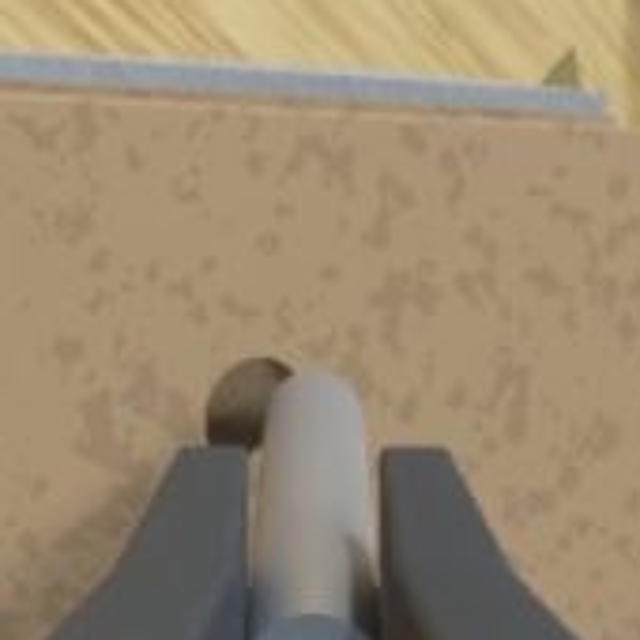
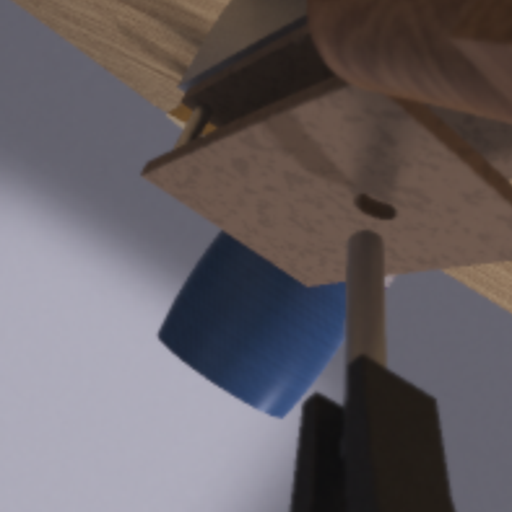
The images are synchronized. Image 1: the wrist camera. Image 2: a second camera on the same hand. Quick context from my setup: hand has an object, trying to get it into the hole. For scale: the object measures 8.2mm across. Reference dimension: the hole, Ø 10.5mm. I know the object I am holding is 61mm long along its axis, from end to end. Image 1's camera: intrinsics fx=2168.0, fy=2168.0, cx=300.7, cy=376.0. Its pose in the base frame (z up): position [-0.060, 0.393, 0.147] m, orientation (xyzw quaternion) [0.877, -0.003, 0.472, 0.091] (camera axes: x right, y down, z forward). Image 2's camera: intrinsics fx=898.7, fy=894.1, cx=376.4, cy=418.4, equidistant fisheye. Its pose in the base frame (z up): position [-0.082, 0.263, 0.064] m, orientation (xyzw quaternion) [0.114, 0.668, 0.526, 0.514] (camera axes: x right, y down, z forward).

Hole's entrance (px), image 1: x=255, y=415
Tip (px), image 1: x=313, y=418
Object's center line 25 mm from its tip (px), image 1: x=313, y=502
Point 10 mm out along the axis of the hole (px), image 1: x=318, y=438
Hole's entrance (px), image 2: x=374, y=207
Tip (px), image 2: x=365, y=245
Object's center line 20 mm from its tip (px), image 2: x=365, y=304
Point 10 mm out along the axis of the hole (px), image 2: x=358, y=244
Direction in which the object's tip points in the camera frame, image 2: [-0.01, -0.75, 0.66]
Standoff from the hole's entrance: 9.2 mm
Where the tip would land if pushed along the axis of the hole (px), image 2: x=380, y=210
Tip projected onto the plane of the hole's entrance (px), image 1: x=255, y=397
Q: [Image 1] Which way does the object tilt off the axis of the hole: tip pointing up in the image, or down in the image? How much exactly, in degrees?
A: 14 degrees up
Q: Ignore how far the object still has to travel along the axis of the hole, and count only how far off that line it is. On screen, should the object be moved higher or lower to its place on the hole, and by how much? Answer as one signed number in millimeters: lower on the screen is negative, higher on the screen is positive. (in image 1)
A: -1.5 mm
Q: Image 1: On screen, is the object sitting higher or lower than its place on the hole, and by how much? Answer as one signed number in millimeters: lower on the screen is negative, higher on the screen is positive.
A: +1.5 mm
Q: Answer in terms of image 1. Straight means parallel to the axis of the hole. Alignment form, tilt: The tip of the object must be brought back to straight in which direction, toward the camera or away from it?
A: The tip must be brought back 31° toward the camera.
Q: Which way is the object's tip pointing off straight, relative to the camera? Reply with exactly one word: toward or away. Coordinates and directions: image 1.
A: away
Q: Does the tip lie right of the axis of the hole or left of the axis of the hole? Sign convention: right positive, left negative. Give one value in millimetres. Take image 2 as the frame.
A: 1.4
